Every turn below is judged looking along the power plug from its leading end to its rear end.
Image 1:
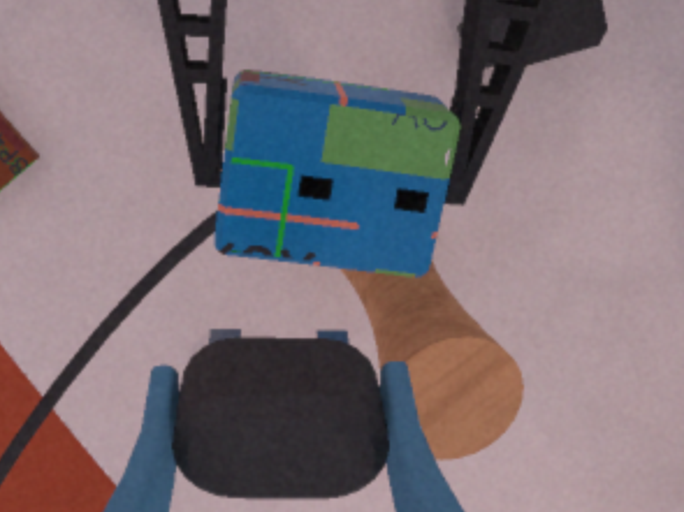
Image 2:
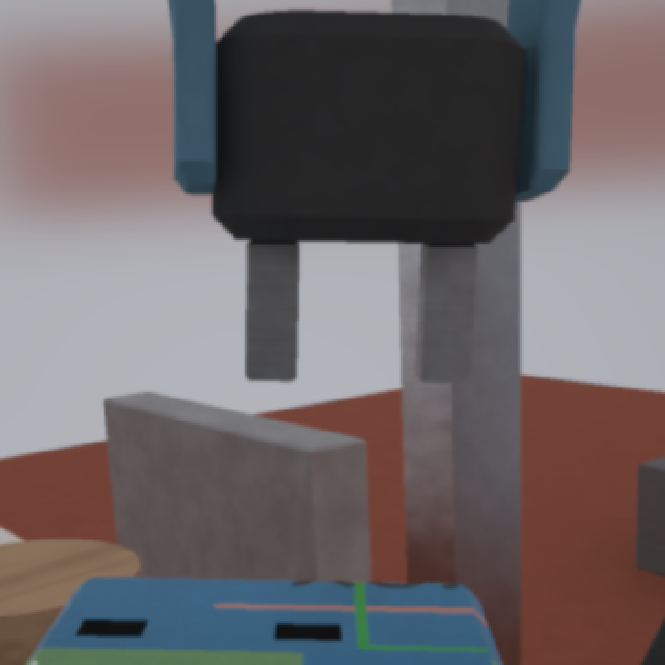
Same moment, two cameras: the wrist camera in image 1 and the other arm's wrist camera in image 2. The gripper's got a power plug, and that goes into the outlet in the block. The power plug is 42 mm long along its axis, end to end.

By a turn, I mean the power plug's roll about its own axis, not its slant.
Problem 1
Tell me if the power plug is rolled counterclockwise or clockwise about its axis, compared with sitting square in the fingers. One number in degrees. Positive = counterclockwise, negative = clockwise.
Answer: 2
